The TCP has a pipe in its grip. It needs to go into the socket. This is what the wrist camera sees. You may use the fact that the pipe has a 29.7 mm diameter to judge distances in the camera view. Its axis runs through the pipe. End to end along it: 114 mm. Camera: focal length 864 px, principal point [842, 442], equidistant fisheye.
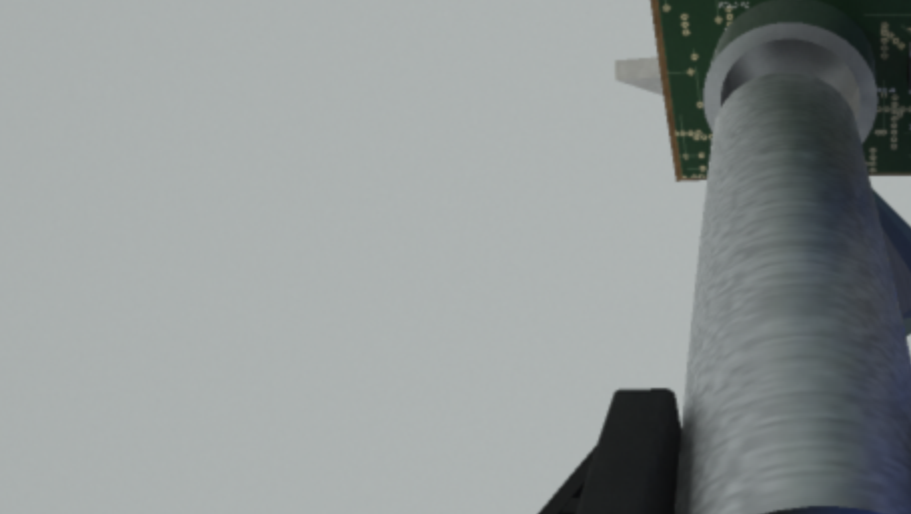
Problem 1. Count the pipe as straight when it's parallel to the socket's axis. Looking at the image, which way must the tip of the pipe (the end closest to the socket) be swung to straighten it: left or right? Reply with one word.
right
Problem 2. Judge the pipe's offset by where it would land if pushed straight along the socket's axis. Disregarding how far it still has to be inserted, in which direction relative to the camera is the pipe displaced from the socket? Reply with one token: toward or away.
away
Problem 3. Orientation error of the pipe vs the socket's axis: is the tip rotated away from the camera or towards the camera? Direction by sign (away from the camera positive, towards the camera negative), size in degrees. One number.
5
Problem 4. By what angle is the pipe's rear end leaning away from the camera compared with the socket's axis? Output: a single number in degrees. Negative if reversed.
-5
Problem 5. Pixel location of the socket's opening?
[790, 102]
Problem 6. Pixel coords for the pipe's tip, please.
[785, 138]
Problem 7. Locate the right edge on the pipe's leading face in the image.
[857, 144]
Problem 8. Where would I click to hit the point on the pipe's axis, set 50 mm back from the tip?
[792, 266]
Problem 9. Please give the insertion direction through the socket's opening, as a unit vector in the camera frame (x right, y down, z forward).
[0.00, -0.75, 0.66]
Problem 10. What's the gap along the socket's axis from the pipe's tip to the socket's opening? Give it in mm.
13 mm
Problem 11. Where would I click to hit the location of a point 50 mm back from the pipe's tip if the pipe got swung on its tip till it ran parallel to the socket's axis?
[769, 288]
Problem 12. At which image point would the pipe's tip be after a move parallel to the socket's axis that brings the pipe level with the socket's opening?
[788, 110]
